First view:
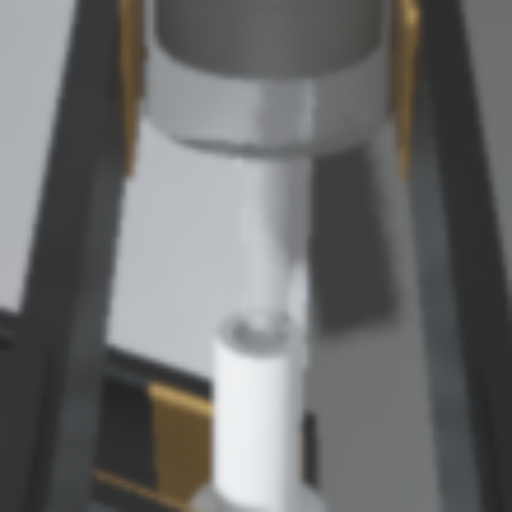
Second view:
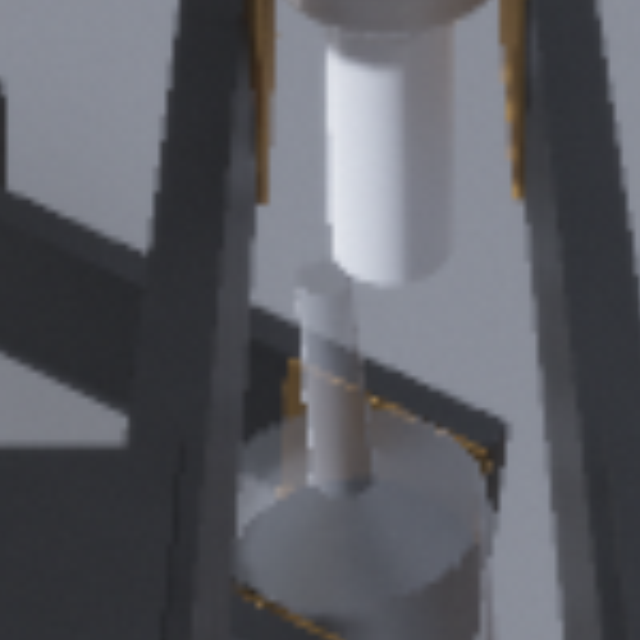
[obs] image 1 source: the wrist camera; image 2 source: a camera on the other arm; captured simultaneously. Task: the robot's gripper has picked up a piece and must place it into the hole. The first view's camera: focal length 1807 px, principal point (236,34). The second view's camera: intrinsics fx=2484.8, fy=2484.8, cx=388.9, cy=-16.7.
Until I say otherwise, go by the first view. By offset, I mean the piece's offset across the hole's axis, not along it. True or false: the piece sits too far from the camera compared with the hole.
False

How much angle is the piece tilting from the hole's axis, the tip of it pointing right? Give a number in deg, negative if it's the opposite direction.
1

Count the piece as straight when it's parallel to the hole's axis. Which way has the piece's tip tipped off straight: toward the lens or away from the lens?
Toward the lens, by 4°.

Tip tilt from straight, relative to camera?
4° toward the camera.
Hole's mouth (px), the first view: (260,333)
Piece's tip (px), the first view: (266,320)
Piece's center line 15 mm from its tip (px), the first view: (267,178)
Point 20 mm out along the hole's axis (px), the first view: (263,159)
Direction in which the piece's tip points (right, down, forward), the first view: [0.00, 0.92, 0.39]
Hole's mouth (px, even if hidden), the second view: (392,244)
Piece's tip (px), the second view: (323,277)
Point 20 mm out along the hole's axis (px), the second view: (395,447)
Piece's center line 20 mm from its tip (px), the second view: (343,479)
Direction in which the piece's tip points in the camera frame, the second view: [-0.06, -0.85, -0.53]
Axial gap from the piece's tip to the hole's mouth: 6 mm
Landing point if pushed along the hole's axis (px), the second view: (321,212)
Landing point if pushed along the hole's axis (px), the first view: (265,372)
